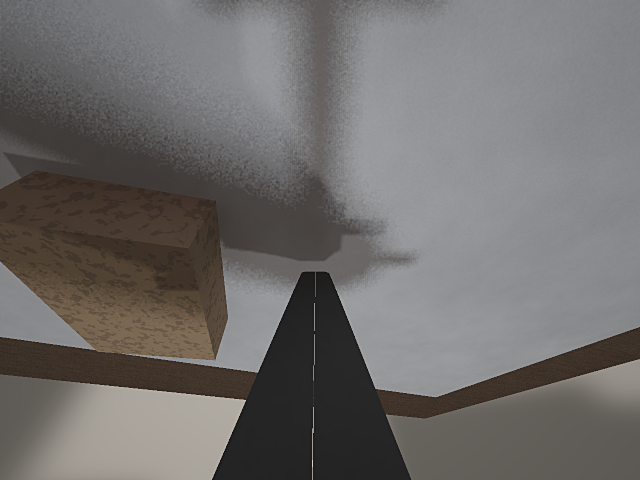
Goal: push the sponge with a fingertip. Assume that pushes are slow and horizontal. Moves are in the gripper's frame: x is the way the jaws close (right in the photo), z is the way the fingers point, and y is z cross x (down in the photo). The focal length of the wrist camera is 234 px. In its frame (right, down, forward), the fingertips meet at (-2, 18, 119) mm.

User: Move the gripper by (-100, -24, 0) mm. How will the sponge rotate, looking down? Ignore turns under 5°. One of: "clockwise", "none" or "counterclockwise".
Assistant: counterclockwise

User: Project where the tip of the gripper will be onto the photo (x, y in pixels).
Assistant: (85, 238)

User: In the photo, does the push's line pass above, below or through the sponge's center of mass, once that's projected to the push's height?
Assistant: Above it

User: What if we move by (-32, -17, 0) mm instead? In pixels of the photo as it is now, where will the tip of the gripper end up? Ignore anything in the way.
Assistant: (245, 250)

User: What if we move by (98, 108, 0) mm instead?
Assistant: (431, 358)

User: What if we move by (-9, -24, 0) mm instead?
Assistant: (295, 241)
